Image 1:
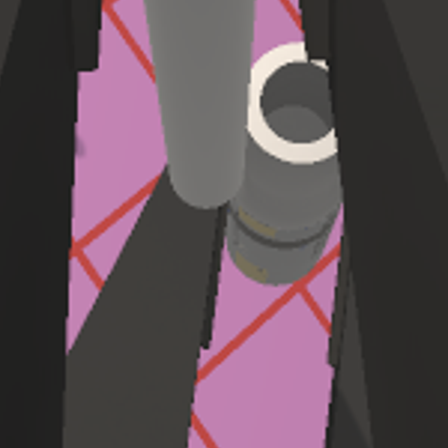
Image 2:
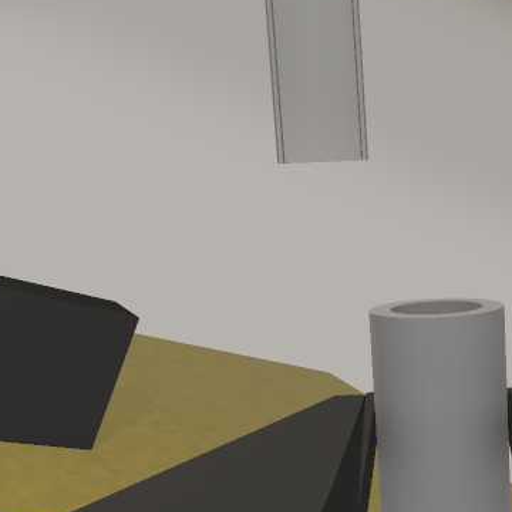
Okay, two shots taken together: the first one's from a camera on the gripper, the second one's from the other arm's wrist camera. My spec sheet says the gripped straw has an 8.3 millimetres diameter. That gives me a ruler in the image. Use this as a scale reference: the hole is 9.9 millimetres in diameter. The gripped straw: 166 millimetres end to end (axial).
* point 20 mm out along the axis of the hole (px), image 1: (307, 69)
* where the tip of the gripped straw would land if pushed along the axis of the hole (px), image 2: (334, 329)
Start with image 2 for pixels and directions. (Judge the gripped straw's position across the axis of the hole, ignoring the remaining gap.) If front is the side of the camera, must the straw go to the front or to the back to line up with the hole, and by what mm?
To the back, 11.3 mm.
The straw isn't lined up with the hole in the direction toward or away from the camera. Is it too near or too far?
Too near
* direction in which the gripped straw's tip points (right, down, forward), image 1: [-0.01, 0.36, 0.93]
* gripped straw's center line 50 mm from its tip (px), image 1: (203, 86)
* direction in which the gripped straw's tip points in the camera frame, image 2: [0.04, 0.98, 0.21]
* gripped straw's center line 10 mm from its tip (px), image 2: (315, 47)
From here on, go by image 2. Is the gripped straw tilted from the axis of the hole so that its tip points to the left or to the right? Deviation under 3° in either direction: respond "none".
none
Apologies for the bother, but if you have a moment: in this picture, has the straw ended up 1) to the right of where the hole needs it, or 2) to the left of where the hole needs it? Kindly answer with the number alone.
2
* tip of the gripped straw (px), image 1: (206, 170)
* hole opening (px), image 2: (436, 307)
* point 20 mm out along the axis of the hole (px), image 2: (427, 113)
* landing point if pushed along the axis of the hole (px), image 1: (207, 190)
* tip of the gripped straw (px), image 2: (323, 161)
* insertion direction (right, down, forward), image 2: [0.04, 0.98, 0.21]
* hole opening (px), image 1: (301, 102)
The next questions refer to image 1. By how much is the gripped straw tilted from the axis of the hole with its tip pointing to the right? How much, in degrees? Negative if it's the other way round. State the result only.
0
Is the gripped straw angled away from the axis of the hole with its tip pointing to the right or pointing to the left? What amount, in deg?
0°
